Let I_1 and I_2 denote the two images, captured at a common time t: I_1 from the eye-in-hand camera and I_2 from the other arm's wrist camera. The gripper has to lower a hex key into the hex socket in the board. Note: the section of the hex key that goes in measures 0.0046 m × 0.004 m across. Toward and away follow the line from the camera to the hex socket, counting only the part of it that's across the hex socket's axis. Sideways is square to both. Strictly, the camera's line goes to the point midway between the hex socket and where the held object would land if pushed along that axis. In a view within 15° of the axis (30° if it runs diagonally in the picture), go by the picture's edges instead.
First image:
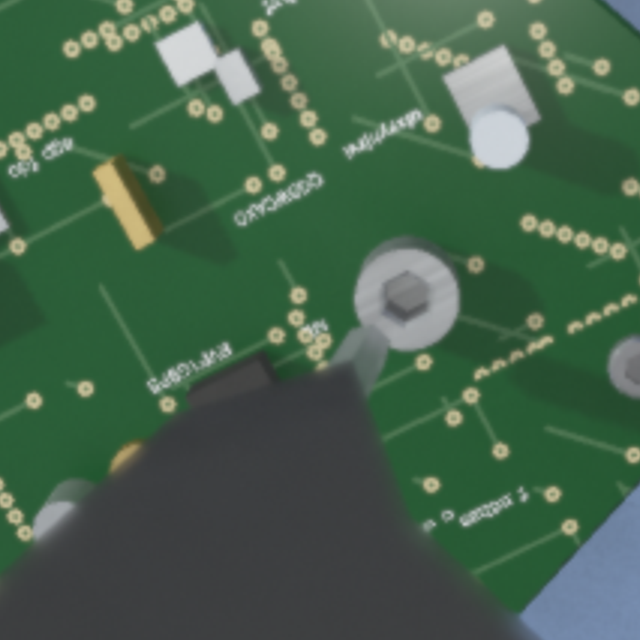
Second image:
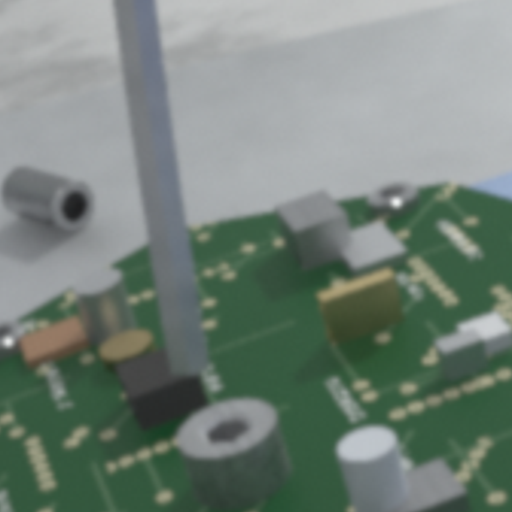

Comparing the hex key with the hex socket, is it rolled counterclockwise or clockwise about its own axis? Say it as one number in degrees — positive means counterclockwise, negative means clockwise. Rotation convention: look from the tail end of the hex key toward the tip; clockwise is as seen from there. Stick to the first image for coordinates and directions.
-11
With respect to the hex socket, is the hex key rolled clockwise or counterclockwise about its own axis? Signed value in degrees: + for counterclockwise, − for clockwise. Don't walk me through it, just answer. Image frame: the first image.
-11
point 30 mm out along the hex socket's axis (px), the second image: (151, 166)
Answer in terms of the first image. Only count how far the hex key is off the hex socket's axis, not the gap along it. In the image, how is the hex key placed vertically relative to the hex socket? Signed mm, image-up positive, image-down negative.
-3 mm
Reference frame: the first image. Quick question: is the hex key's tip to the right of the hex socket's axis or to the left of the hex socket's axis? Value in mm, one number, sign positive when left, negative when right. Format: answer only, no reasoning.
4
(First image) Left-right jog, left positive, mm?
-4 mm
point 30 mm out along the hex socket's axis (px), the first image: (398, 382)
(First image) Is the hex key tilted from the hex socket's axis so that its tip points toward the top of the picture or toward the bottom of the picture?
down
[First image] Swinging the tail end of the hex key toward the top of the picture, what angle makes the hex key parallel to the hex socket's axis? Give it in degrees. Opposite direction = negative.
-5
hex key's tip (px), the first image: (368, 345)
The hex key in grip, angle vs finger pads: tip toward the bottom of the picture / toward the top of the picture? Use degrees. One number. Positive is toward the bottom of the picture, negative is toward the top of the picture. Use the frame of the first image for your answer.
5
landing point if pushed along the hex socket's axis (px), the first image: (370, 331)
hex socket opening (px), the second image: (226, 427)
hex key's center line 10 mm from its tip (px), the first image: (357, 363)
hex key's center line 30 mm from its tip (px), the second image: (146, 93)
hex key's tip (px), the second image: (190, 367)
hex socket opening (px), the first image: (406, 299)
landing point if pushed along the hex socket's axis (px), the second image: (203, 411)
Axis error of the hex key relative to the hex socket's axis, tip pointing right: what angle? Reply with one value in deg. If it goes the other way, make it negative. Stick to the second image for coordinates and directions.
-6
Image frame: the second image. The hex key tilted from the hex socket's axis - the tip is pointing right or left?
left
